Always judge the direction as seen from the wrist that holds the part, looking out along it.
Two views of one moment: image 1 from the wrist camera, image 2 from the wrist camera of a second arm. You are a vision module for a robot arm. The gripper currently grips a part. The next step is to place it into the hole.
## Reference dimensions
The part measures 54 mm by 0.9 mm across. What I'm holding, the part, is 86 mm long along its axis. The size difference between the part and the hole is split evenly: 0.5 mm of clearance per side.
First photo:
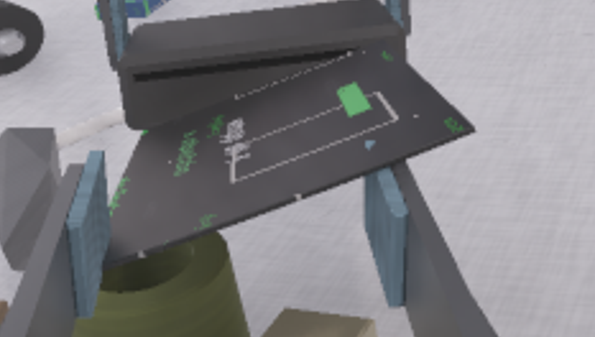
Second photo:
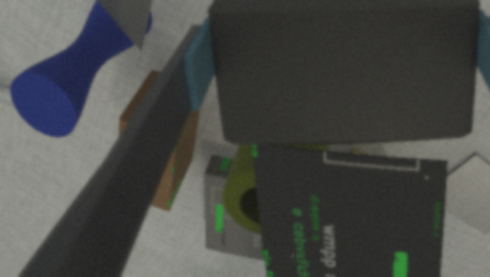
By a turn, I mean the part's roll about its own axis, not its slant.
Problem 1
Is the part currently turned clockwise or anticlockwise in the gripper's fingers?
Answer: Anticlockwise
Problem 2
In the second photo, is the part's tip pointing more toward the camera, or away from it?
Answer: Toward
